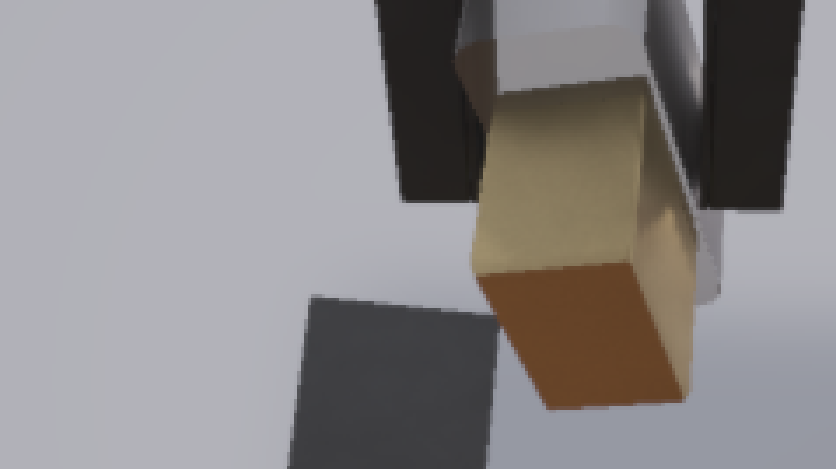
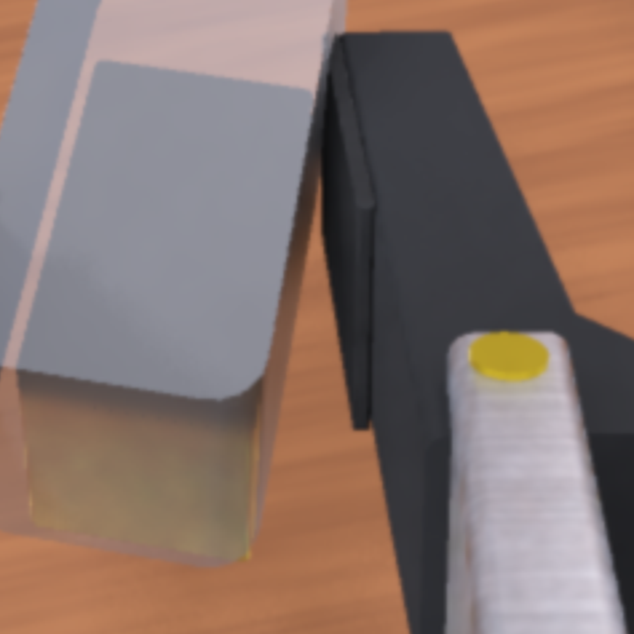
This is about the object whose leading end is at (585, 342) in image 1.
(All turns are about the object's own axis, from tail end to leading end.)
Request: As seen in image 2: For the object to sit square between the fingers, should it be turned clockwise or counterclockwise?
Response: counterclockwise

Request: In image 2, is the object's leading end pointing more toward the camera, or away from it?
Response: away
